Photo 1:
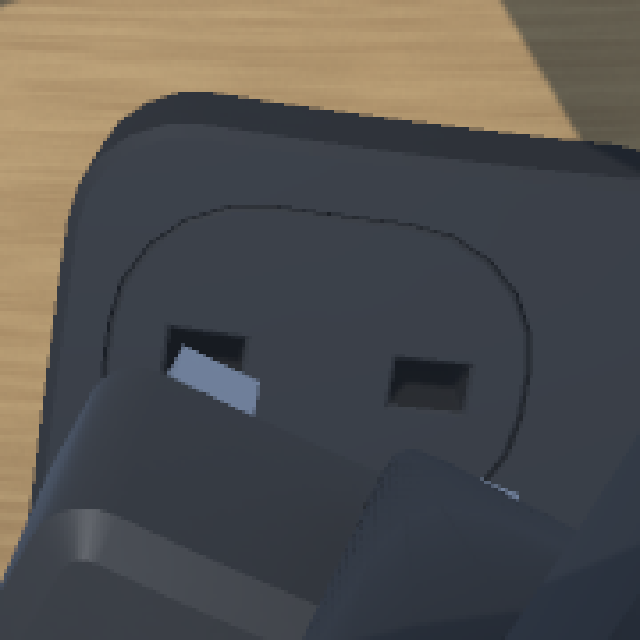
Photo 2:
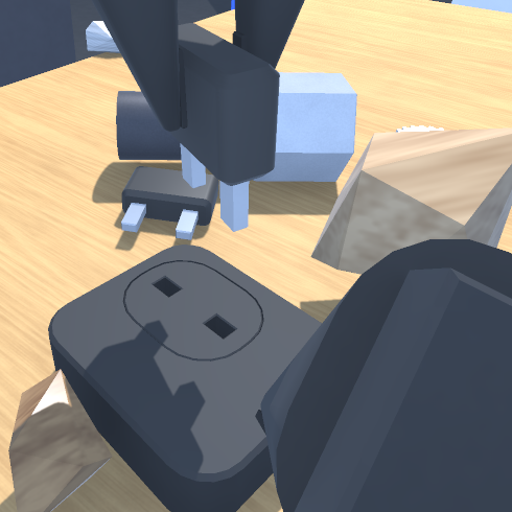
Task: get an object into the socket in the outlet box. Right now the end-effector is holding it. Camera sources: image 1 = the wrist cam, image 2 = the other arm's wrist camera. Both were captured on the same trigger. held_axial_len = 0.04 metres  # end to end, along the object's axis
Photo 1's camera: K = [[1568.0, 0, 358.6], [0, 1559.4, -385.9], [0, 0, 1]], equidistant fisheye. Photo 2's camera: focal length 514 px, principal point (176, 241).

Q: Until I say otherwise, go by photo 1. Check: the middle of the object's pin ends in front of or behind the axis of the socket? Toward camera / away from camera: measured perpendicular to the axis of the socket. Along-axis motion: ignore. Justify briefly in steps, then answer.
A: Photo 1: leading end at (341, 441), socket at (317, 373)
Photo 2: leading end at (213, 201), socket at (192, 305)
Let g be the gap along the axis, d the offset away from photo 1's camera, and s the offset to the right in photo 1
s ≈ 1.4 mm
In photo 1 it looks 5.6 mm out along the axis: 0.33 g + 0.94 d - 0.01 s = 5.6
In photo 2 it looks 26.7 mm out along the axis: 0.71 g - 0.61 d - 0.35 s = 26.7
Solving: g = 33.4 mm, d = -5.7 mm
Answer: In front
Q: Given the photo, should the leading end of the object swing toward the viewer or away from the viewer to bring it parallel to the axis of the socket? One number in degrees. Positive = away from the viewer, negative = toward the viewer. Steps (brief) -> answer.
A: Leading end at (341, 441)
10 mm back along its center line: (339, 500)
If it were straight, that would be at (347, 492)
The difference has a component of 7.7 px away from the viewer
At about 12.39 px/mm, that's 7.7 / 12.39 = 0.6 mm
Its tail end leans asin(0.6 / 10) = 3° that way, so its leading end points toward the viewer
Answer: 3
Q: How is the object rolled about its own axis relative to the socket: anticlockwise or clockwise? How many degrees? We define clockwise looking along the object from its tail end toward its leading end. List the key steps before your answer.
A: Across its leading end, its midline runs from (172, 363) to (505, 511)
Matched to the socket, that would run from (155, 413) to (525, 463)
So it's rolled about 19° clockwise
Answer: 19° clockwise
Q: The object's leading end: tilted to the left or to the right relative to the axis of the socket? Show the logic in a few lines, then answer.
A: Leading end at (341, 441)
10 mm back along its center line: (339, 500)
If it were straight, that would be at (347, 492)
The difference has a component of 8.8 px to the left
At about 14.38 px/mm, that's 8.8 / 14.38 = 0.6 mm
Its tail end leans asin(0.6 / 10) = 3° that way, so its leading end points to the right
Answer: Right
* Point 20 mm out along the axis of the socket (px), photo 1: (324, 448)
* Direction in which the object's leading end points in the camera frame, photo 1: [0.00, 0.08, 1.00]
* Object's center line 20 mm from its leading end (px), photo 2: (210, 131)
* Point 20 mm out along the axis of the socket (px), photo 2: (194, 251)
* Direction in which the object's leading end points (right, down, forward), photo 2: [0.07, 0.78, 0.62]
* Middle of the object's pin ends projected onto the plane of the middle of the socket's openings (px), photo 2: (206, 295)
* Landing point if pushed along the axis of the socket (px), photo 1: (326, 317)
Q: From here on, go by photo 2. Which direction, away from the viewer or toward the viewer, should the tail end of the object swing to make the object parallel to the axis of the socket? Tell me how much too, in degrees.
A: 1° away
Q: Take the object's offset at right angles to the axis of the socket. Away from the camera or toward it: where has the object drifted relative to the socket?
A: Away from it
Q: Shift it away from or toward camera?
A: Toward
